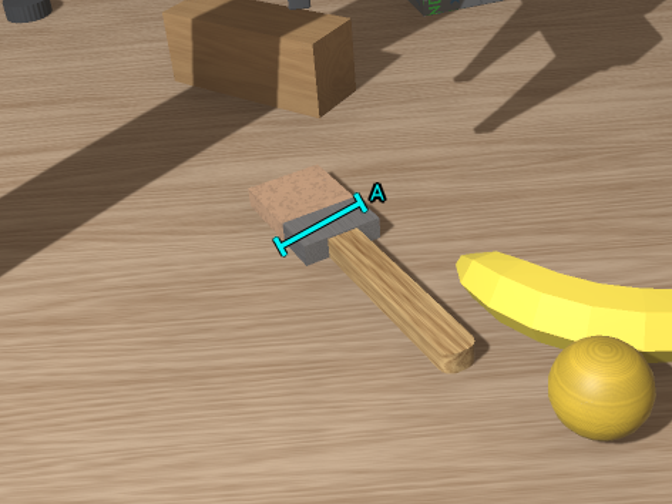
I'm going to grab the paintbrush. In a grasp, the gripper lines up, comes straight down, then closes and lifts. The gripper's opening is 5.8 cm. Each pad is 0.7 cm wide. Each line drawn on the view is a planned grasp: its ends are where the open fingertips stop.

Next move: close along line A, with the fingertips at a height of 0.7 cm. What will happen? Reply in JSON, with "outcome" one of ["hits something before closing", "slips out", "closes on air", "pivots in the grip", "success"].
{"outcome": "success"}
